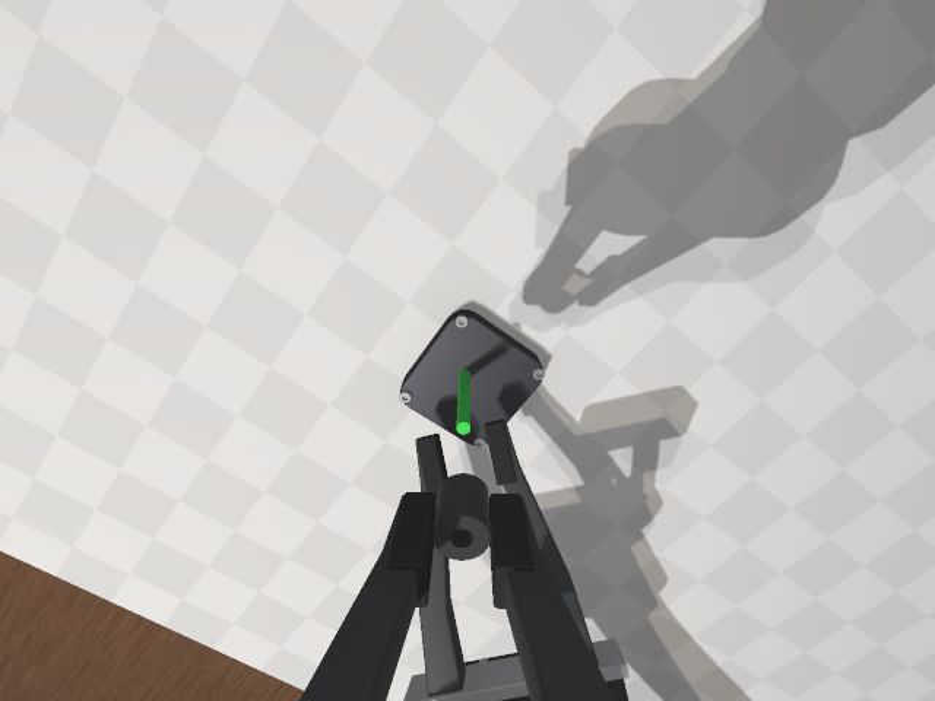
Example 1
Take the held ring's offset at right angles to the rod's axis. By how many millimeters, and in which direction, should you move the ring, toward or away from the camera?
1.6 mm away from the camera
